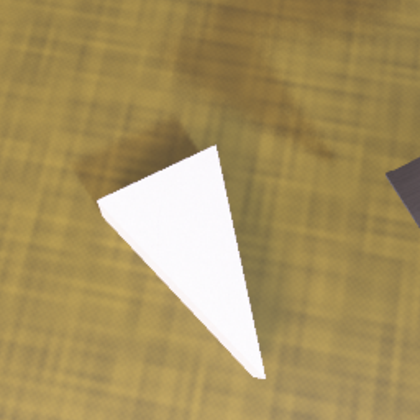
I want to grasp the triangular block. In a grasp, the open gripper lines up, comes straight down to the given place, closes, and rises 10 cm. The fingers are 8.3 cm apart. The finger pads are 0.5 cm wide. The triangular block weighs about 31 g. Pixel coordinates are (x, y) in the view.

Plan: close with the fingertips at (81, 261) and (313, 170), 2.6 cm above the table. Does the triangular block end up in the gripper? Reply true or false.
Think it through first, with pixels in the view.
Way in: clear.
Between the pads: nothing. They close 0.7 cm short of it.
Answer: false
